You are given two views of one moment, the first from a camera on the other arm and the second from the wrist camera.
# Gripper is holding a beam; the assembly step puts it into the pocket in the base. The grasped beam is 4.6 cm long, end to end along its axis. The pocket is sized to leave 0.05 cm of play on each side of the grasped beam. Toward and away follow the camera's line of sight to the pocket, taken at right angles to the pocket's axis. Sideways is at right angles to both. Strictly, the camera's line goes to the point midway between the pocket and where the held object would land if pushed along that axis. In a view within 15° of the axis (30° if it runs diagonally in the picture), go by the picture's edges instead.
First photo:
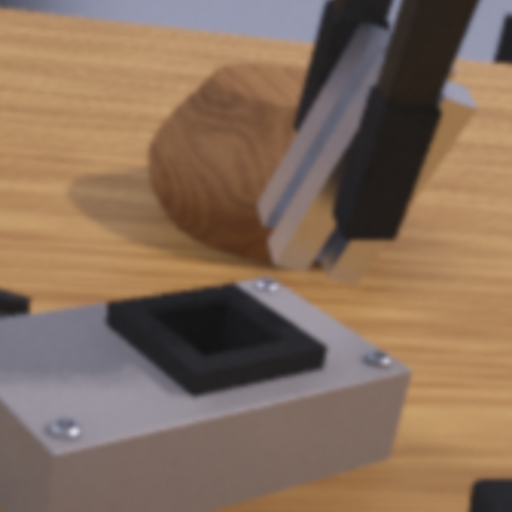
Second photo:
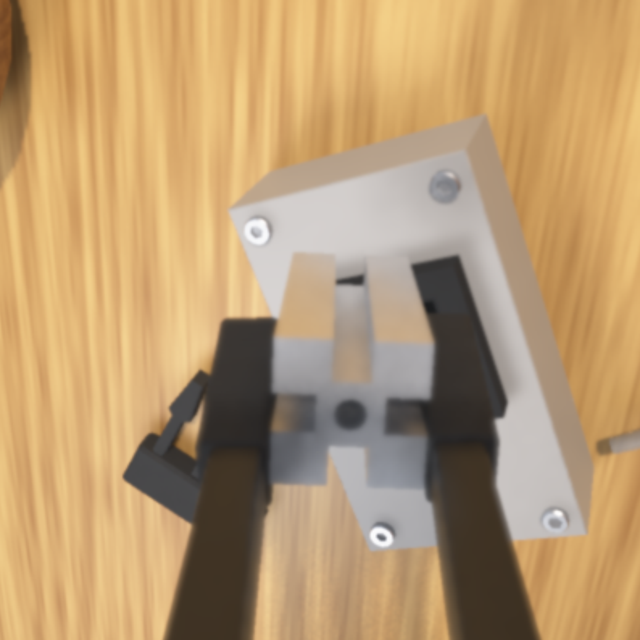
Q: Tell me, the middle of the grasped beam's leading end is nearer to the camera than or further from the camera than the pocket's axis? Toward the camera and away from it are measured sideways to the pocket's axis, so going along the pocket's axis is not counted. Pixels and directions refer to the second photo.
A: nearer
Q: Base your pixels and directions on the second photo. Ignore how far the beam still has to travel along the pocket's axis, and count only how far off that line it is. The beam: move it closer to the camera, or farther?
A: Farther
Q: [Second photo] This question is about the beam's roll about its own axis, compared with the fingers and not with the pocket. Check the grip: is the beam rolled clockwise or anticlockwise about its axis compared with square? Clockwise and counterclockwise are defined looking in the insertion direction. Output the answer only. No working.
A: clockwise
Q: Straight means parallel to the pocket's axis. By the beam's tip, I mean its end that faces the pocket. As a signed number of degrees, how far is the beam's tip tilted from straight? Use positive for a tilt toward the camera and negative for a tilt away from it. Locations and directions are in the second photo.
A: -19°
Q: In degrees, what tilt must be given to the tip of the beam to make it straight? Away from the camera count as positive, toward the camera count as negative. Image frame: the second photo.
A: -19°
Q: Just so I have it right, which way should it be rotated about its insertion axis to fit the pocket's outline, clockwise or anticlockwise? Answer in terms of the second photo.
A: Anticlockwise
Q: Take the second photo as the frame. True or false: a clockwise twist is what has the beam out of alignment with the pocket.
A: True
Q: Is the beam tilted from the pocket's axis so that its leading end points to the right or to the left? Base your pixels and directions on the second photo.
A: left
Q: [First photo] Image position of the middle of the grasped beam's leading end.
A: (306, 244)
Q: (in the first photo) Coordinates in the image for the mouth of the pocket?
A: (217, 323)
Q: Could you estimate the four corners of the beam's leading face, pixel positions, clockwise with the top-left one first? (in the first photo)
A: (256, 204), (335, 226), (356, 285), (274, 264)
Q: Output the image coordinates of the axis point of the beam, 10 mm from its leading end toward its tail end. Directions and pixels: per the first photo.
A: (328, 209)
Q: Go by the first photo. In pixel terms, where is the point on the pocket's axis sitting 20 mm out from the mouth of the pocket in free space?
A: (231, 236)
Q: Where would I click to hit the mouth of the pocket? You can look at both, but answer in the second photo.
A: (398, 357)
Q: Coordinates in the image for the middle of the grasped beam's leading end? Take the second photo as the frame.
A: (347, 309)
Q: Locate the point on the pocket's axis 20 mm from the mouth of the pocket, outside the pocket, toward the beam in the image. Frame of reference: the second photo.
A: (371, 415)
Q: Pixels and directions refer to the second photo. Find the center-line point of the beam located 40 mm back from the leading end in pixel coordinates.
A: (350, 396)
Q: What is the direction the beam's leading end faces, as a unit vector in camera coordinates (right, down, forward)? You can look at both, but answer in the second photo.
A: [-0.03, -0.23, 0.97]
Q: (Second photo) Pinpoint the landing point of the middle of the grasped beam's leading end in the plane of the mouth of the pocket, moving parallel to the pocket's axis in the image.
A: (373, 269)
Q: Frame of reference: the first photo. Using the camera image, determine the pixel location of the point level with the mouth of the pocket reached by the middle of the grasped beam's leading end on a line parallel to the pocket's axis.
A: (292, 313)
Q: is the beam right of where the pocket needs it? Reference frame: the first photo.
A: yes
